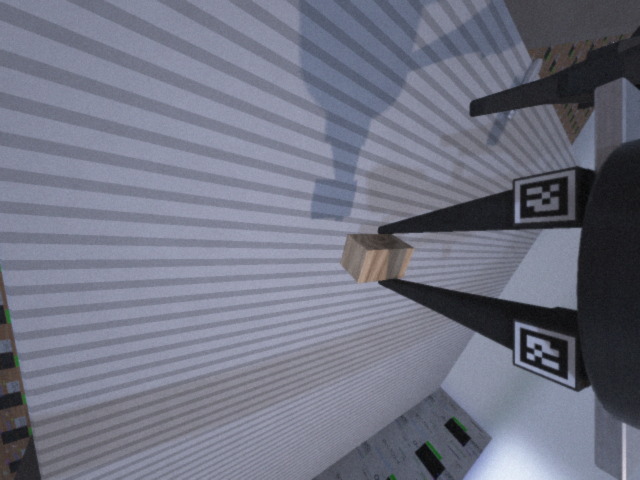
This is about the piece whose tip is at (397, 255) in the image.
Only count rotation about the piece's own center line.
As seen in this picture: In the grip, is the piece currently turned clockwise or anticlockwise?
clockwise
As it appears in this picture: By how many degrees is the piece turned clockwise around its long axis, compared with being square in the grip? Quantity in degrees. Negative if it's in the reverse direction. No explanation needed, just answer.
26
